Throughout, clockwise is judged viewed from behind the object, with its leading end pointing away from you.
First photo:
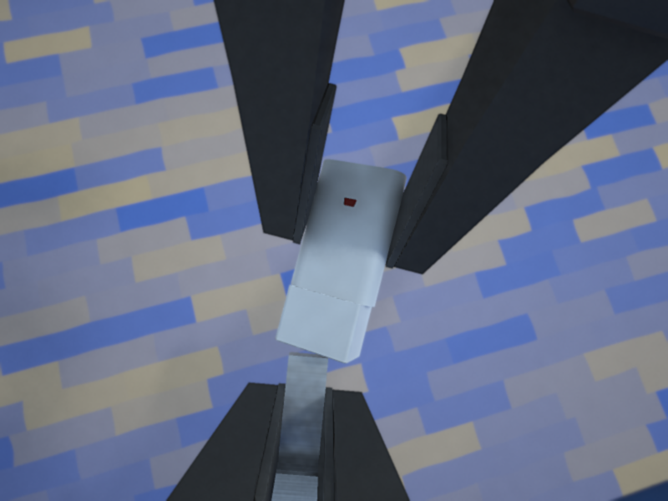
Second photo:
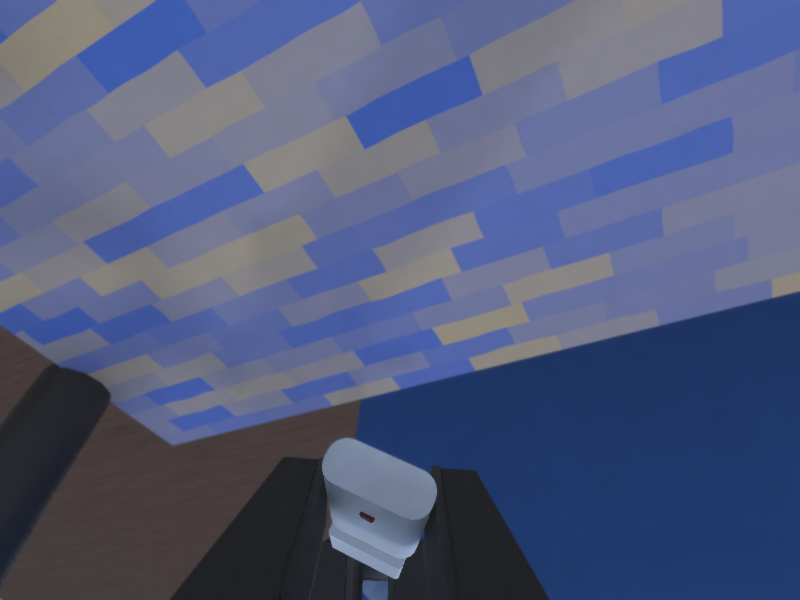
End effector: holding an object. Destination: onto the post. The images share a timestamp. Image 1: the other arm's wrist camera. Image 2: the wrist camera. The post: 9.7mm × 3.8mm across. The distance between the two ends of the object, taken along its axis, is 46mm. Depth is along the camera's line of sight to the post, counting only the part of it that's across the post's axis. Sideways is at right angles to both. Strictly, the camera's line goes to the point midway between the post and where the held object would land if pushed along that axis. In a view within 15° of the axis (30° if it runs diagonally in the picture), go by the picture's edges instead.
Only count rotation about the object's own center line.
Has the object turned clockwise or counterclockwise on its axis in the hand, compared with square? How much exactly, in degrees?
Clockwise, 20 deg
